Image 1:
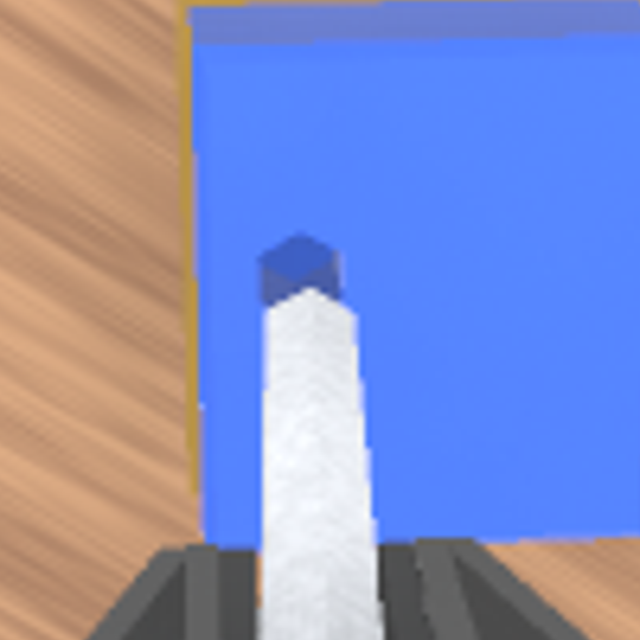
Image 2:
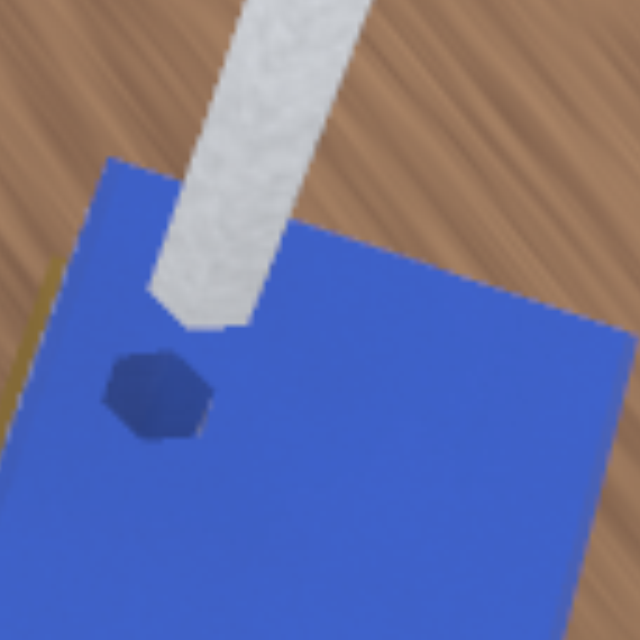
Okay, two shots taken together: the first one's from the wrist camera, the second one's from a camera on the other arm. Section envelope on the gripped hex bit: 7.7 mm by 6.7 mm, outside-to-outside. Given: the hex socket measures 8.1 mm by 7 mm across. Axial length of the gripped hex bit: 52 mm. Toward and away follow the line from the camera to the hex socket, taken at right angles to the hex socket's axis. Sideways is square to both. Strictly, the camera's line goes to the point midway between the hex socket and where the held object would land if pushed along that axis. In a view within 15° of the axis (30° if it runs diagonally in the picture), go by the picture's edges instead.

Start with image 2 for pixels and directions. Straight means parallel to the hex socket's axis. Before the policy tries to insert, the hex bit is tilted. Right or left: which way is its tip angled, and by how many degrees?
Right, 3 degrees
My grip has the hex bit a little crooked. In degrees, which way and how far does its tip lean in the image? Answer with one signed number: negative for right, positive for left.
-3°
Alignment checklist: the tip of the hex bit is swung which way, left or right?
right
